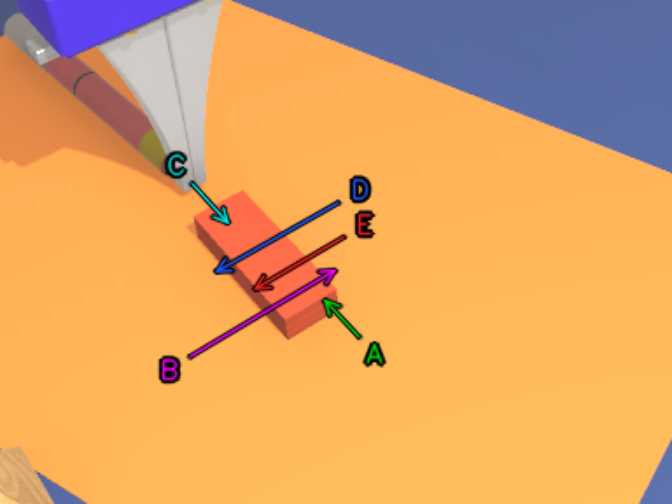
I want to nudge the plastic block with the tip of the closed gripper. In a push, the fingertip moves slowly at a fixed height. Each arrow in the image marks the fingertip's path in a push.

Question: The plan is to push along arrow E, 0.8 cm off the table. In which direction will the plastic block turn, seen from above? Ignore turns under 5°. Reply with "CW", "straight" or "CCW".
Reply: CW
